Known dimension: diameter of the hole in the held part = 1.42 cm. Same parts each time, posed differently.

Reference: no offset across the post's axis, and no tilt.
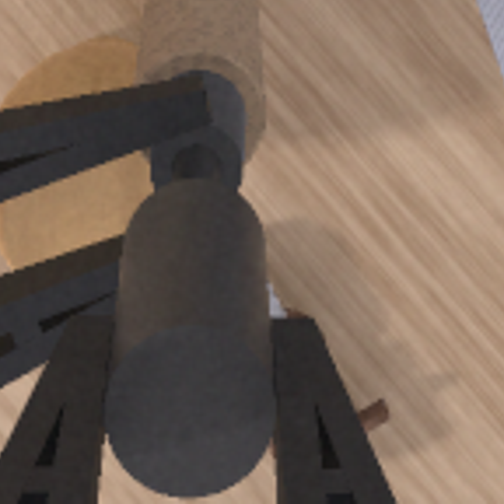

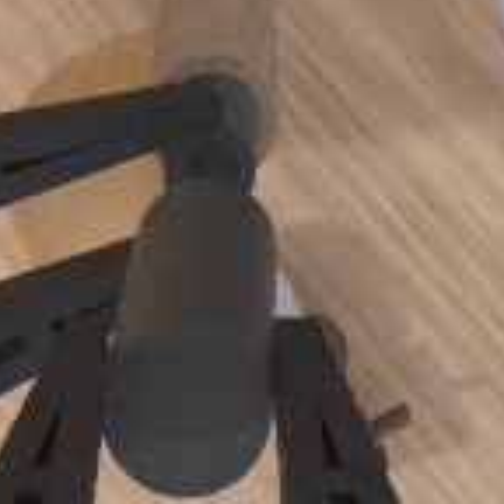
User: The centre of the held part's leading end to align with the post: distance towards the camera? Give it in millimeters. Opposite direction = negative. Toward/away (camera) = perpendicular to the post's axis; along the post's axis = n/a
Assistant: -0.1

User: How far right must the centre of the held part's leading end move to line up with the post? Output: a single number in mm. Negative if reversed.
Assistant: -0.1

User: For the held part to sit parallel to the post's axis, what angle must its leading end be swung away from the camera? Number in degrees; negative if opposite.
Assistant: 0

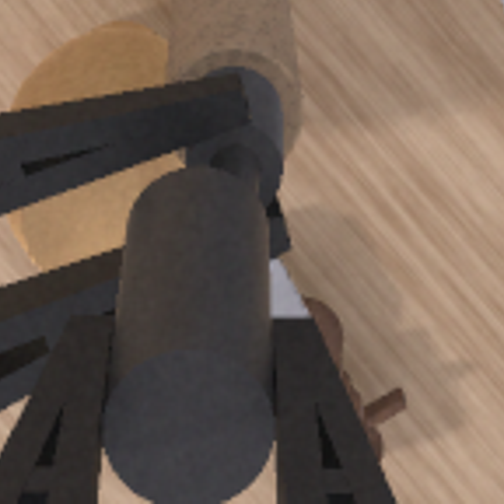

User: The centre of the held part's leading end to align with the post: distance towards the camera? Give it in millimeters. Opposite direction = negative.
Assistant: +0.1

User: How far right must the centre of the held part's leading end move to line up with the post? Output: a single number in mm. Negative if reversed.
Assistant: +4.4

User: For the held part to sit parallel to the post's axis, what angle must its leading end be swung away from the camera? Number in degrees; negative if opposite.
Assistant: +6

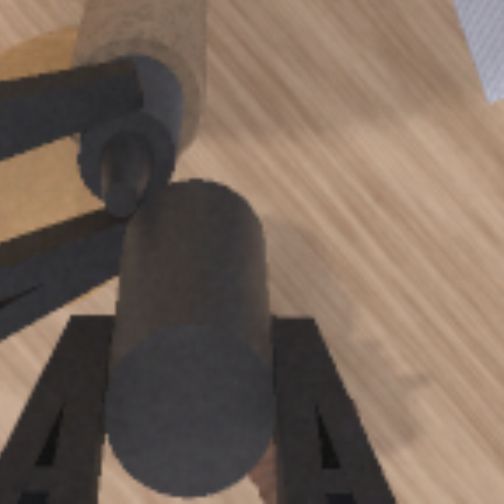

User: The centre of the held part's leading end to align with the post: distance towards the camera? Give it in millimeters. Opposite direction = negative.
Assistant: +5.0

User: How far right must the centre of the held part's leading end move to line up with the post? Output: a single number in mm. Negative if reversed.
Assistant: -8.6

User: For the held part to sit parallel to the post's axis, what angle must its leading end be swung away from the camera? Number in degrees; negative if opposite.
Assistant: 0

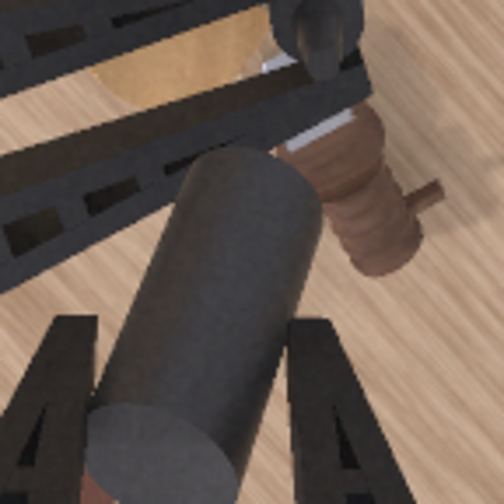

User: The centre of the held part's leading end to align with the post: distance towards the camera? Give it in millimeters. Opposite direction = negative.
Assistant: +8.9

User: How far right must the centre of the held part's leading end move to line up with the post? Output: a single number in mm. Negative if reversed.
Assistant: +9.0

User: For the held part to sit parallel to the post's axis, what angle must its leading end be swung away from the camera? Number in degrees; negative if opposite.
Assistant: +15
